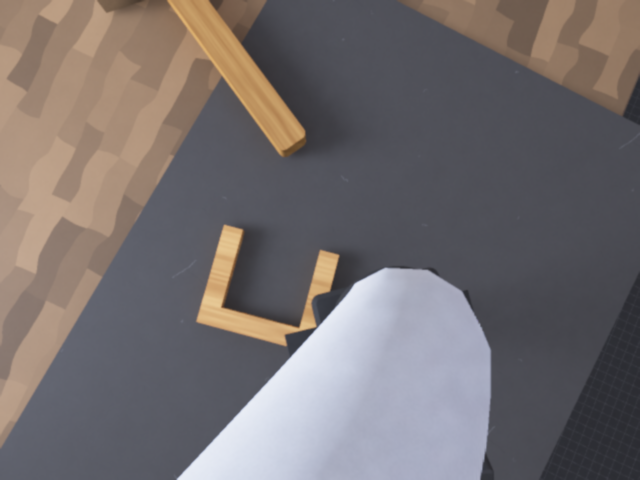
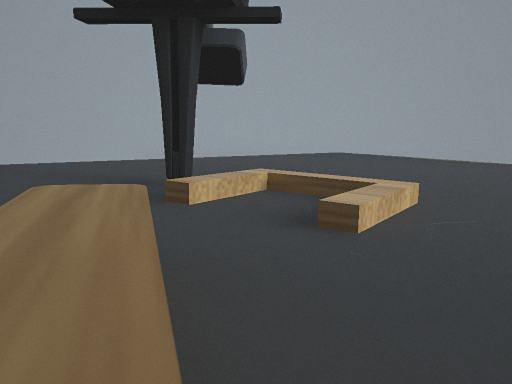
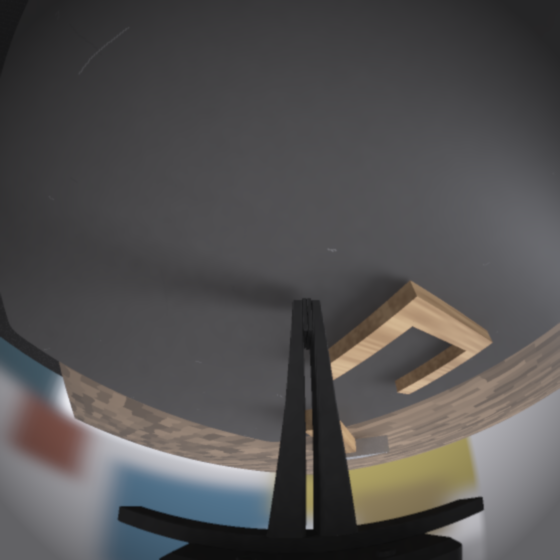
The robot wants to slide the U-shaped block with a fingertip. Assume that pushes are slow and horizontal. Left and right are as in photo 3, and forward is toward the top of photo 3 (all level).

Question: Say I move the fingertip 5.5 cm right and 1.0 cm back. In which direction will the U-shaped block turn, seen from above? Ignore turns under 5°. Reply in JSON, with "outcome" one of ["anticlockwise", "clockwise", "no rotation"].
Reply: {"outcome": "clockwise"}

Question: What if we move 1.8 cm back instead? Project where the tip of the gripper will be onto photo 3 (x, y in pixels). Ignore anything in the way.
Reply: [302, 332]

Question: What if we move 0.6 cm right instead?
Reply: [318, 309]
